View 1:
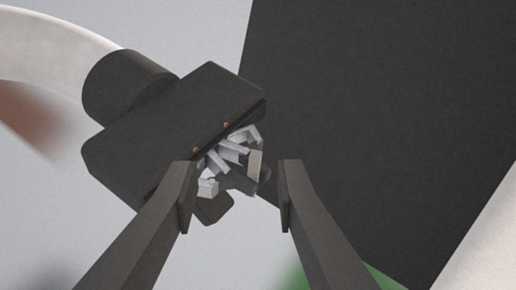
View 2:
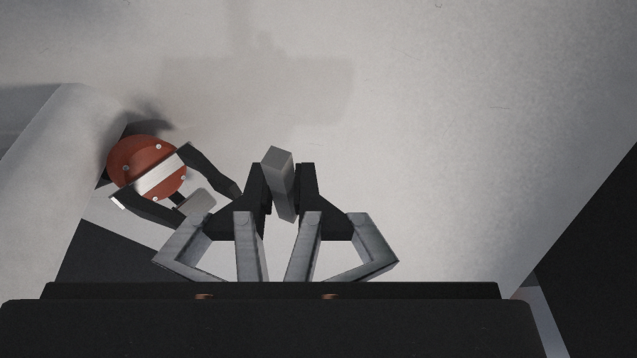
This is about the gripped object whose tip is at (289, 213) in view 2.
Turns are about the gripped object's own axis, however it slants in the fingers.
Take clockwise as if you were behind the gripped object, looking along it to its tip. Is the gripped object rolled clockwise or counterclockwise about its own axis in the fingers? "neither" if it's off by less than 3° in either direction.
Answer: clockwise

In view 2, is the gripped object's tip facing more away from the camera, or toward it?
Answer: away
